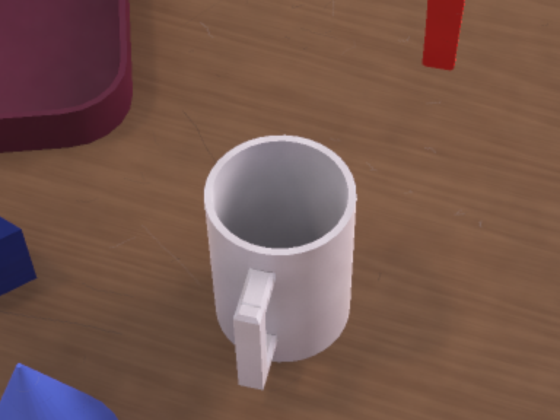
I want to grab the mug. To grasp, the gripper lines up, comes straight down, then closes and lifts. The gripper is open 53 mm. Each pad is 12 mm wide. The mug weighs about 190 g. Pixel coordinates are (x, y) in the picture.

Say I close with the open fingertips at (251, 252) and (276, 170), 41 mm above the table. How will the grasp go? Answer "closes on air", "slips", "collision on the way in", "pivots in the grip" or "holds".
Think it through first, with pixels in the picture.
Way in: clear.
The fingers overlap it by 51 mm from their tips.
Width at the pads: 11 mm
Once gripped, the pads press on it head-on.
Weight: about 190 g
Center of mass: (278, 269), 38 mm horizontally from the middle of where it's gripped
The pads can hold that.
Answer: holds
